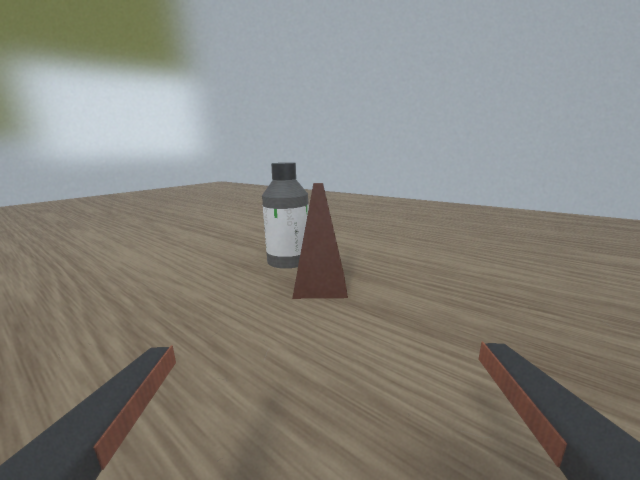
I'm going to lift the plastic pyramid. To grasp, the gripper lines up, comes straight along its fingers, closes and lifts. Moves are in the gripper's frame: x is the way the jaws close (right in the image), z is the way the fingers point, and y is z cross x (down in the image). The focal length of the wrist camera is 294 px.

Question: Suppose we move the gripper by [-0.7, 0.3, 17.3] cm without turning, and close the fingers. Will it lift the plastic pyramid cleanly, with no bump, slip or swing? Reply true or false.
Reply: false

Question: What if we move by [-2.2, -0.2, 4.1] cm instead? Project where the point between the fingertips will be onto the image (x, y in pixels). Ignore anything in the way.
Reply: [277, 290]

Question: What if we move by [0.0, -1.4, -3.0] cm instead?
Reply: [326, 387]

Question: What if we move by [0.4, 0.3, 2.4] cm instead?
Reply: [334, 319]

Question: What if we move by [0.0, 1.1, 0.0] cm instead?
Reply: [326, 378]
